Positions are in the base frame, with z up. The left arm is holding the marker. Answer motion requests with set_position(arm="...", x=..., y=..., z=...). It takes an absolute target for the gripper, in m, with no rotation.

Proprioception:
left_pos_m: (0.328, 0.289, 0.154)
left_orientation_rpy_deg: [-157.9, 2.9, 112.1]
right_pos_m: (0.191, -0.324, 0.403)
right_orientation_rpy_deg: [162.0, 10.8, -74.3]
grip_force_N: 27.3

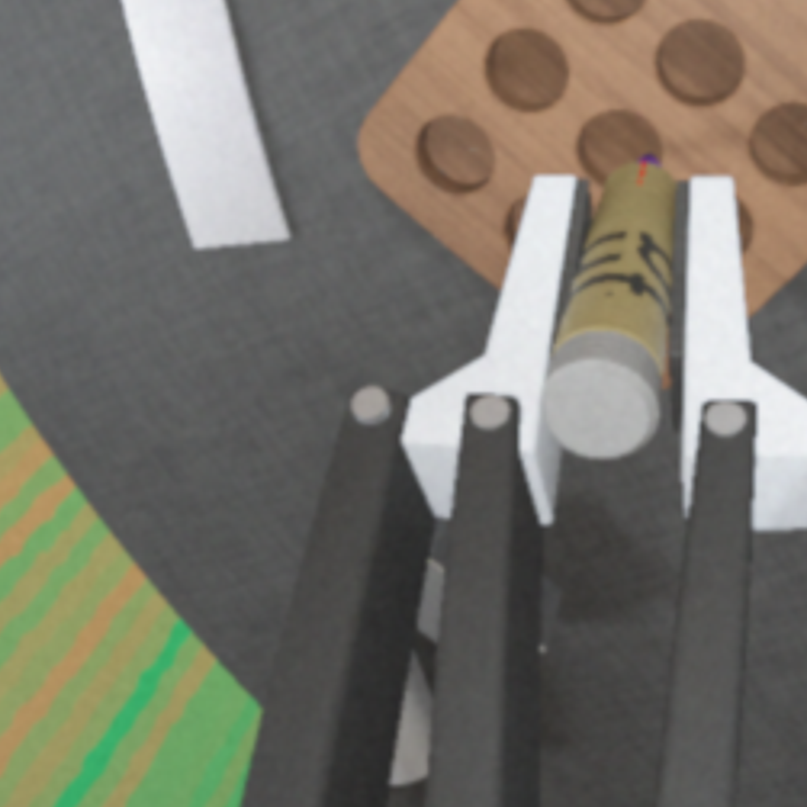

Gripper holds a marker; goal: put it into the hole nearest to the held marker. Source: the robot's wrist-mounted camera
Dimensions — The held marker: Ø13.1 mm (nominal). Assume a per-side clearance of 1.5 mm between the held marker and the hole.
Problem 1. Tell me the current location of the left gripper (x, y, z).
(0.328, 0.289, 0.154)
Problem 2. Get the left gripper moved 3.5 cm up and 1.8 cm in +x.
set_position(arm="left", x=0.346, y=0.289, z=0.189)
